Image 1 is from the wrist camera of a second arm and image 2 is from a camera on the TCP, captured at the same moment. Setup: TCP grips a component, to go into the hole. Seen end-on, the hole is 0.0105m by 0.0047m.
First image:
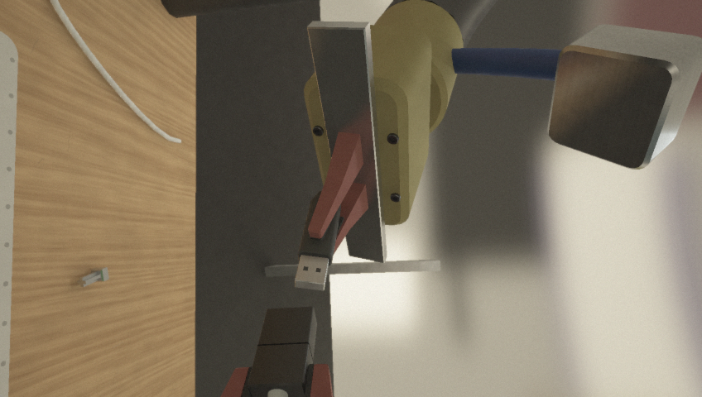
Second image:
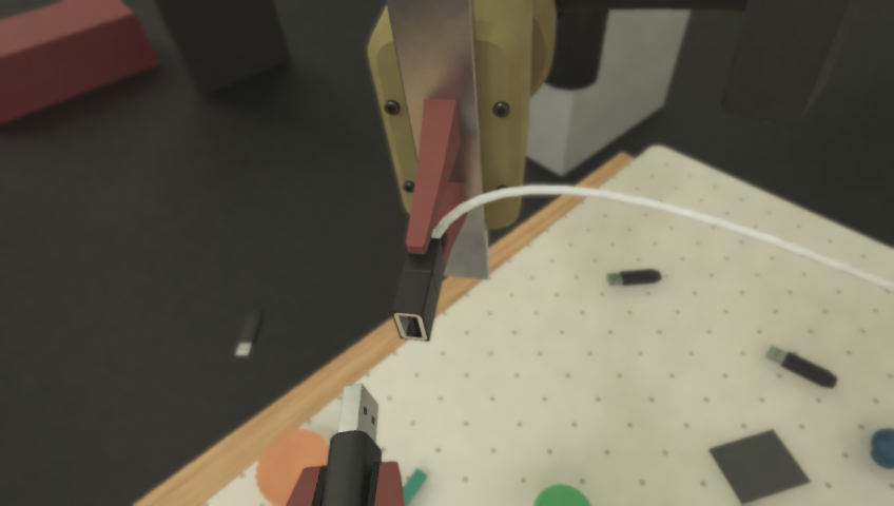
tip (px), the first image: [309, 285]
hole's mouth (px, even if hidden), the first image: [292, 317]
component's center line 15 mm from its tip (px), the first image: [316, 251]
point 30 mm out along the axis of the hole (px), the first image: [304, 251]
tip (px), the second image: [361, 395]
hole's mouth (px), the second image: [411, 326]
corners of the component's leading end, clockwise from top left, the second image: [343, 385], [362, 382], [379, 404], [361, 407]
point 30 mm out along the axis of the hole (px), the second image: [381, 448]
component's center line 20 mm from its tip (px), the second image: [352, 486]
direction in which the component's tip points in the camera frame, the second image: [-0.03, -0.71, 0.70]
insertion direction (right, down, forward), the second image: [0.17, -0.78, 0.60]
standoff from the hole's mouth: 19.7 mm
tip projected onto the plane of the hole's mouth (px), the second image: [383, 320]
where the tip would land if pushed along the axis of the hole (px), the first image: [302, 332]

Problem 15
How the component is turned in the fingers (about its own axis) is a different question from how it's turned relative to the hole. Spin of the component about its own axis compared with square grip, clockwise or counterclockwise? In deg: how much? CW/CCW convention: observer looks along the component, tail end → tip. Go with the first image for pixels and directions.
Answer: counterclockwise, 10°

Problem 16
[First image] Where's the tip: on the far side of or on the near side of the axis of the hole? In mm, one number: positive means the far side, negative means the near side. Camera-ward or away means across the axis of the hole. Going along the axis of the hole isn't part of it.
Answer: +6.1

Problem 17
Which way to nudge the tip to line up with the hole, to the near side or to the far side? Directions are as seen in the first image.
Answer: near side

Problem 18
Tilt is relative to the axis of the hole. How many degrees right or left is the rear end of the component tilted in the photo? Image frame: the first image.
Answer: 2° right.

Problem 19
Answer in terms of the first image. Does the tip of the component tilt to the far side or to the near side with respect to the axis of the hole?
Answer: far side

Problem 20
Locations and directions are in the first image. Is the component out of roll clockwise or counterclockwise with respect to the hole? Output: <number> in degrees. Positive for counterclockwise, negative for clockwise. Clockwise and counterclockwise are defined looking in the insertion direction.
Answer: +10

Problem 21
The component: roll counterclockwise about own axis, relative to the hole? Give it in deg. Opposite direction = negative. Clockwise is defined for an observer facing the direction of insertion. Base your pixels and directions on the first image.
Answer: +10
